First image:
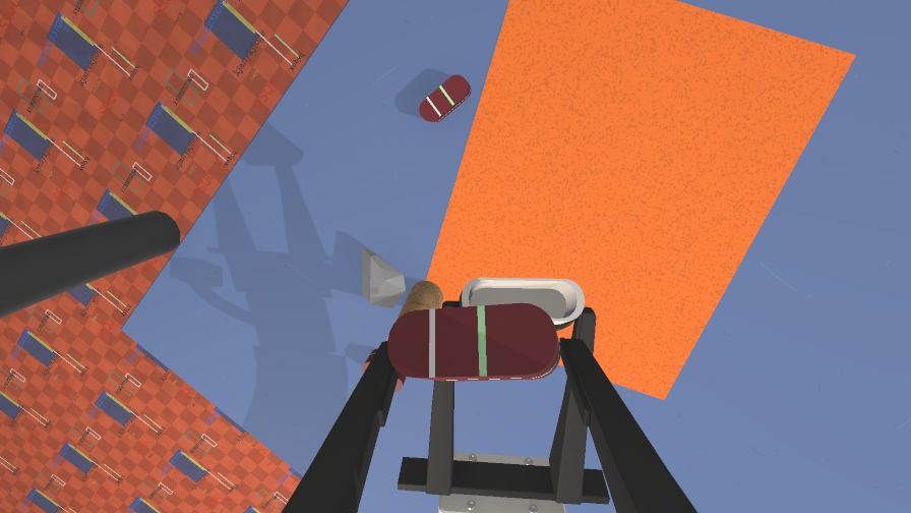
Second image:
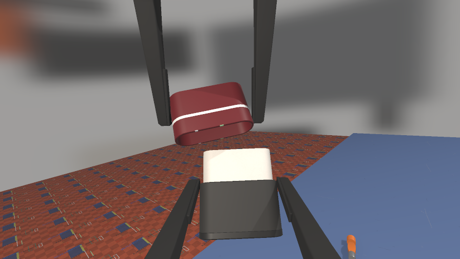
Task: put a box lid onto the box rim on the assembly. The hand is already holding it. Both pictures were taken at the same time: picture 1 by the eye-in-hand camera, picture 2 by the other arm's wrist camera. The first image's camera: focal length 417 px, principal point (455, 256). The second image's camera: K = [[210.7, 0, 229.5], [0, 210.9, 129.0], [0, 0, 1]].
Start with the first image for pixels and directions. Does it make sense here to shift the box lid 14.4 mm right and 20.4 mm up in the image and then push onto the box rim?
Not yet. Swing the box lid's tail end 12° right and 6° down in the image, pivoting on its leading end. Twist it 3° clockwise, as seen from its tail end. Then make that move, and guide it straight on.
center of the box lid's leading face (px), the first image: (487, 351)
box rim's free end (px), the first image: (522, 298)
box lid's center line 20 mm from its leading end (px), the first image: (476, 344)
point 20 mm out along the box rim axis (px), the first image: (527, 292)
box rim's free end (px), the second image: (236, 152)
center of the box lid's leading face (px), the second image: (215, 133)
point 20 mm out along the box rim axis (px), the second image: (235, 126)
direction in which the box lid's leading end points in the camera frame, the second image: [0.25, 0.87, -0.42]
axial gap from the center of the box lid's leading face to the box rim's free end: 7.7 mm
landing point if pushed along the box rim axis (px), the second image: (215, 145)
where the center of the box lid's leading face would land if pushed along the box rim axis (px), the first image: (487, 351)
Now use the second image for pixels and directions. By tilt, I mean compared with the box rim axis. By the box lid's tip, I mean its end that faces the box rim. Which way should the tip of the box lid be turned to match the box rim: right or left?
Left
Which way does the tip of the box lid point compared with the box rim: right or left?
Right
